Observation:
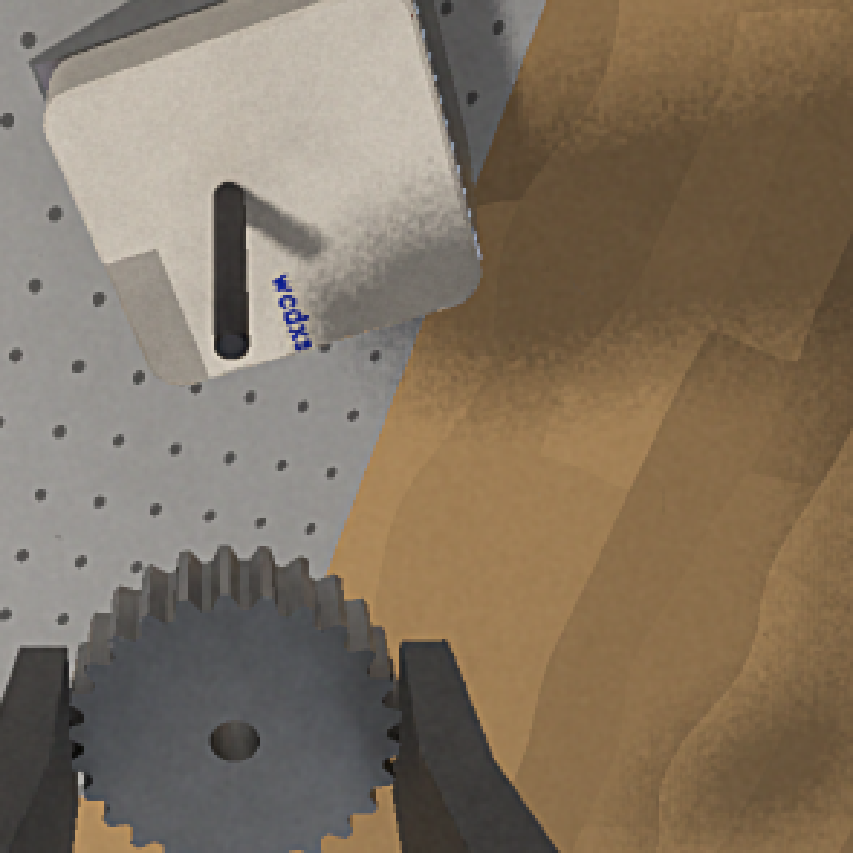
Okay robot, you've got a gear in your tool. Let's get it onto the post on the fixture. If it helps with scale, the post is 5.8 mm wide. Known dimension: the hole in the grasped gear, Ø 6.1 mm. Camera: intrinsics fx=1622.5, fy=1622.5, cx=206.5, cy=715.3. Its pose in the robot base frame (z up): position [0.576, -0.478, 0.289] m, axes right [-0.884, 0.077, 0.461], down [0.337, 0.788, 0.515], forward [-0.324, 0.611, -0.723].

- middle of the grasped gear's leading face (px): (233, 687)
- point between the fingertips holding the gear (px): (234, 722)
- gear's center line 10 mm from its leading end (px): (234, 732)
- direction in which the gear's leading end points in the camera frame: [0.01, -0.55, 0.83]
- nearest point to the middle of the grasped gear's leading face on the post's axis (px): (238, 686)
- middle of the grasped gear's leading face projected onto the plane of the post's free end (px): (228, 348)
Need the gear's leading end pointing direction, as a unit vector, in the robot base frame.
[-0.46, 0.07, -0.88]
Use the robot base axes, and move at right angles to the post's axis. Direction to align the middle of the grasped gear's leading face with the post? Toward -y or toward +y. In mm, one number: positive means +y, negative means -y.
-0.1
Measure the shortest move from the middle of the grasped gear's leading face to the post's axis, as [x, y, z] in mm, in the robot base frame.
[-0.5, -0.1, 0.3]
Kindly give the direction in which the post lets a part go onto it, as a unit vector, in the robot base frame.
[-0.47, -0.14, -0.87]
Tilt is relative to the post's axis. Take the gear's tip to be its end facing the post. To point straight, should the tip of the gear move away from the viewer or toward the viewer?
toward
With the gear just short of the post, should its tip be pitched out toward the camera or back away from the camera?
Out toward the camera
